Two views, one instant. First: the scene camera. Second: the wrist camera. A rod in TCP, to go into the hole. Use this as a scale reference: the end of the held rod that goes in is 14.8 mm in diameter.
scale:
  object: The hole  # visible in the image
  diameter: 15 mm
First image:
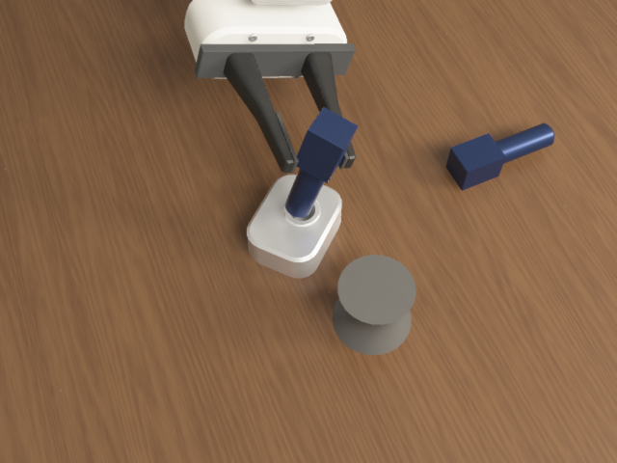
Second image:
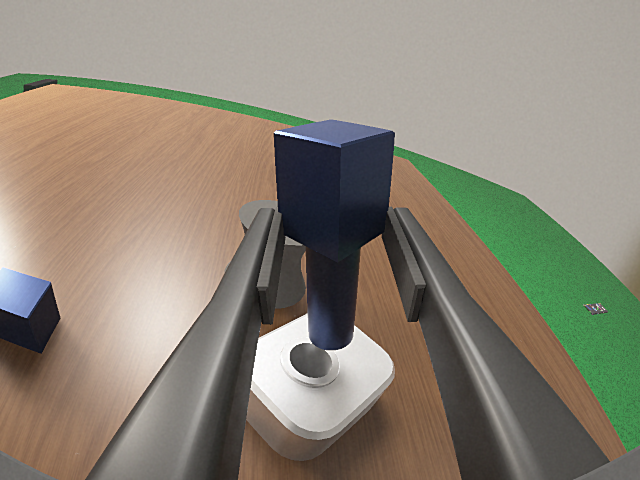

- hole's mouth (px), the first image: (302, 209)
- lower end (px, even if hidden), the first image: (296, 209)
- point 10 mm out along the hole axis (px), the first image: (302, 199)
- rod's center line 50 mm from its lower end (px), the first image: (323, 149)
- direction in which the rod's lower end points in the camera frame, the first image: [-0.27, 0.57, 0.77]
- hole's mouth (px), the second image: (311, 359)
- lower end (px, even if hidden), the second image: (330, 337)
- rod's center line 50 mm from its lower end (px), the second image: (334, 197)
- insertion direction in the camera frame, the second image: [-0.29, 0.83, 0.48]
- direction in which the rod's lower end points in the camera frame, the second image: [0.00, 0.86, 0.51]
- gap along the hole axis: 9 mm
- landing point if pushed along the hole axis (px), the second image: (323, 353)
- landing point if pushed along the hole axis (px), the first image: (297, 217)
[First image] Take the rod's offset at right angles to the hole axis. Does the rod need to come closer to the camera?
No.
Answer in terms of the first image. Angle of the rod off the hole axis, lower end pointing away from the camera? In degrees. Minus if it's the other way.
-5
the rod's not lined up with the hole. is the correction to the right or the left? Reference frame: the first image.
to the right
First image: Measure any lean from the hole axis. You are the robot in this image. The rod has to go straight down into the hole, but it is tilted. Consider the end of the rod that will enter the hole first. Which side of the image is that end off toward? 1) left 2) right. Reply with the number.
1
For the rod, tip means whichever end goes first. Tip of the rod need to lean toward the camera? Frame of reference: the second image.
Yes
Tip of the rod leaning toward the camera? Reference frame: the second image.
No
